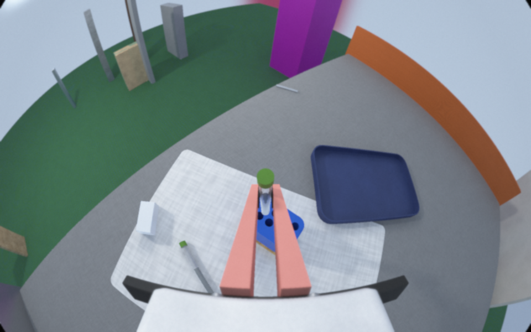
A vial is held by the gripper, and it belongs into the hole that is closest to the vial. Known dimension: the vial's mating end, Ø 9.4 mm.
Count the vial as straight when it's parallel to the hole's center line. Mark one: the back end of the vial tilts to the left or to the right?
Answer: left

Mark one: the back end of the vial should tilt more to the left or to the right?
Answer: right

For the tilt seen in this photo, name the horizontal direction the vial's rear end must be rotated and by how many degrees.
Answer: Right, 4.7°

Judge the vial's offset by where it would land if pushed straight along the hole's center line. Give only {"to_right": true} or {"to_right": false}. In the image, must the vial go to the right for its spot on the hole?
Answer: {"to_right": false}

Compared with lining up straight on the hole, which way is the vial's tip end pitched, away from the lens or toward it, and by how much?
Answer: Away from the lens, 6.5°

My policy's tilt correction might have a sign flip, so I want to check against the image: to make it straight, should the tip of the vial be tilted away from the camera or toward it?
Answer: The tip should be tilted toward the camera.
